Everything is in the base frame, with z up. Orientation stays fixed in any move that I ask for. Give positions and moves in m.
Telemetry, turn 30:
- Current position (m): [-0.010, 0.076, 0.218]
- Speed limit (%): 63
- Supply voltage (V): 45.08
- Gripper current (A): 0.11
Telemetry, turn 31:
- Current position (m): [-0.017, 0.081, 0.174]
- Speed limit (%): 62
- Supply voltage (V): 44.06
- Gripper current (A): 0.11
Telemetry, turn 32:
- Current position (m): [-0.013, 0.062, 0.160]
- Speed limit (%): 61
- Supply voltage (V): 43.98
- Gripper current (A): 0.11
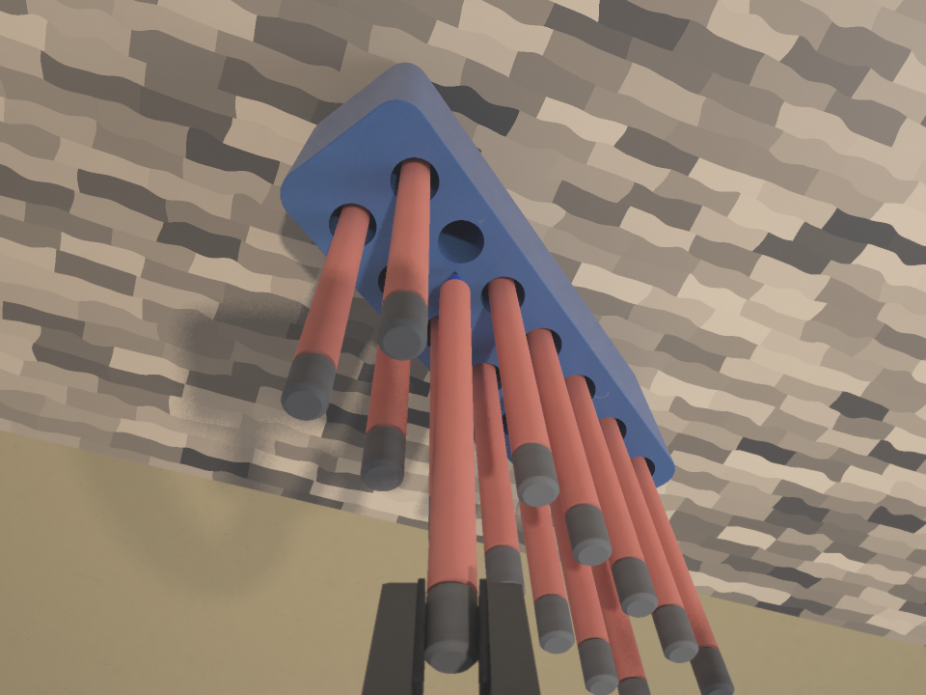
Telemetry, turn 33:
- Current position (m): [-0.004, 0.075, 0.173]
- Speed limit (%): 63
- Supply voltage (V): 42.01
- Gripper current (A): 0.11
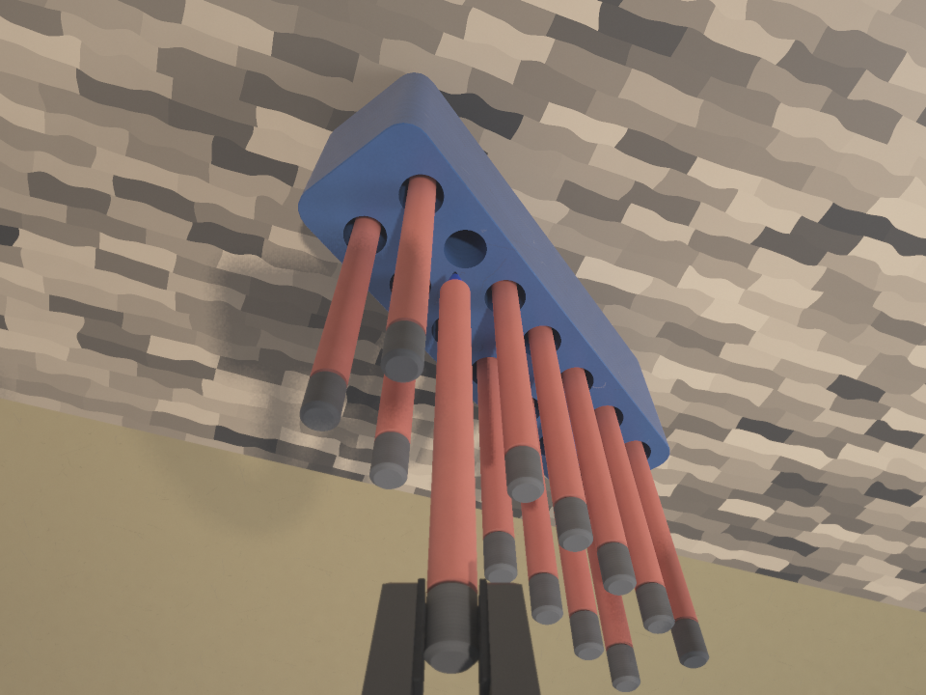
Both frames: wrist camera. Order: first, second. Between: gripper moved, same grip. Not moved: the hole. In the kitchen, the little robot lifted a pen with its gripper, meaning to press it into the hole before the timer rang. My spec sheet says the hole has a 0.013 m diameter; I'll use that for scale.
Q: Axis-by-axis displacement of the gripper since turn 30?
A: [0.006, -0.001, -0.045]
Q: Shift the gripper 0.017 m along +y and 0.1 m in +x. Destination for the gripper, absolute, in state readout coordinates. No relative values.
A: [0.096, 0.092, 0.173]
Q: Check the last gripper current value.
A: 0.11 A
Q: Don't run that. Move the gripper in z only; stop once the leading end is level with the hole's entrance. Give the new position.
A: [-0.004, 0.075, 0.159]
